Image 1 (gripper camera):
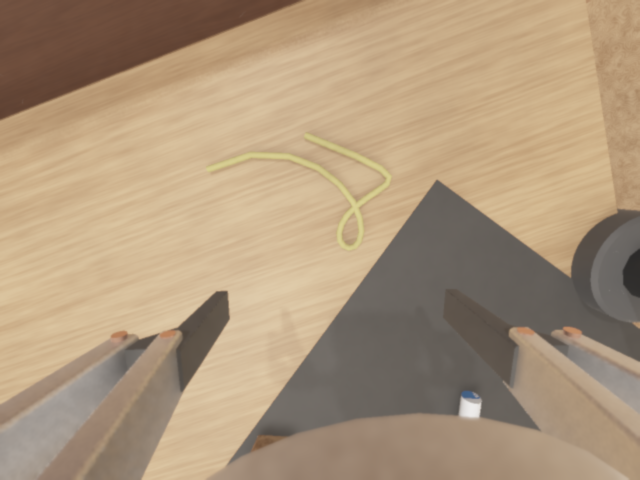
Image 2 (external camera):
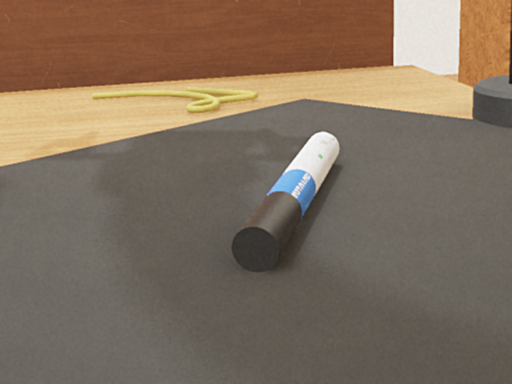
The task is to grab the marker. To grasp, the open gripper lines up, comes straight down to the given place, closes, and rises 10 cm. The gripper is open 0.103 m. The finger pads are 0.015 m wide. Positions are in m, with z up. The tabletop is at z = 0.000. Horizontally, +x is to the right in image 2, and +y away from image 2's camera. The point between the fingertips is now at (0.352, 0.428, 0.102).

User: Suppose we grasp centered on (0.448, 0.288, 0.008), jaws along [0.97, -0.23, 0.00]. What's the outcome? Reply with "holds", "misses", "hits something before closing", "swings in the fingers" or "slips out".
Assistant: misses
